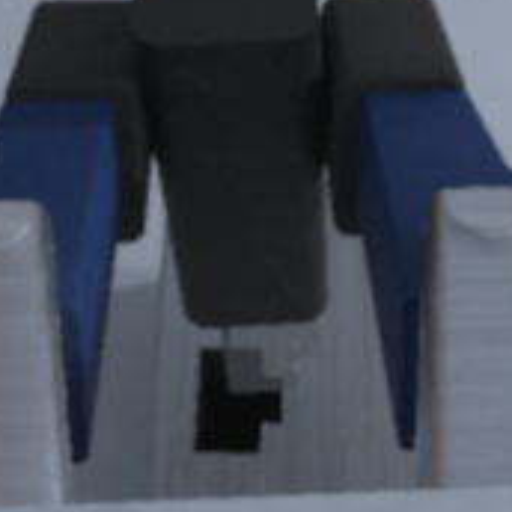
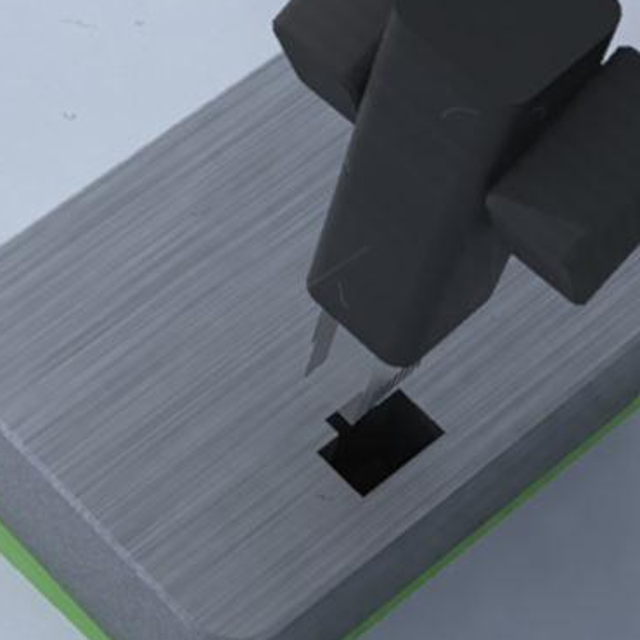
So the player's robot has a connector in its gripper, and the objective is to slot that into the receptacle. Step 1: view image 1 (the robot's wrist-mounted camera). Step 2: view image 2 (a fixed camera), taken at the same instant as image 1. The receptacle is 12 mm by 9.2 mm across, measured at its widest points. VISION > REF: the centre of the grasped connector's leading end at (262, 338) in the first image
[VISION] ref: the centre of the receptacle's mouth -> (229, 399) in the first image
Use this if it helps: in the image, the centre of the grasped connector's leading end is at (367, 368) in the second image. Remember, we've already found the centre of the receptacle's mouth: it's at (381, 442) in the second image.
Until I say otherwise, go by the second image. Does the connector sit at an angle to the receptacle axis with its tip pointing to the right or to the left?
Left
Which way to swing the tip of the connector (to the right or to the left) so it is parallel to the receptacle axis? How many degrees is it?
Right, 2°
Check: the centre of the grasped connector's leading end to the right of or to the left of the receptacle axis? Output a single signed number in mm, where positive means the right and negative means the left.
-3.6
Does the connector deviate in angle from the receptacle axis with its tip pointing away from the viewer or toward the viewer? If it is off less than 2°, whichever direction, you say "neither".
neither
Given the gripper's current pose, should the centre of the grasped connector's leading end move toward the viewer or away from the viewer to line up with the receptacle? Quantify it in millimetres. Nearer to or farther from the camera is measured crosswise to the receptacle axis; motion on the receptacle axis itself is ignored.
Toward, 0.7 mm
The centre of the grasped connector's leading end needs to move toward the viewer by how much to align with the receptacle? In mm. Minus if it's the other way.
+0.7
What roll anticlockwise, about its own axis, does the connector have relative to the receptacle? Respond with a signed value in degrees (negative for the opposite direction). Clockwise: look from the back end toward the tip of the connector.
+3
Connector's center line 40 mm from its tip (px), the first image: (237, 92)
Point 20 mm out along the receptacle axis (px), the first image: (226, 305)
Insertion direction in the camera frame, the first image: [-0.03, 0.66, 0.75]
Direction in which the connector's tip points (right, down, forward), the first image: [0.02, 0.66, 0.75]
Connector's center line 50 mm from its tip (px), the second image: (494, 45)
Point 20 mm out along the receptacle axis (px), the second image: (416, 337)
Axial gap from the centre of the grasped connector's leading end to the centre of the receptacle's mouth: 11.3 mm
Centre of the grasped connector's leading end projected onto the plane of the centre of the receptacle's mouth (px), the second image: (349, 426)
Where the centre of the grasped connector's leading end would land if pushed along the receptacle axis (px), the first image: (262, 389)
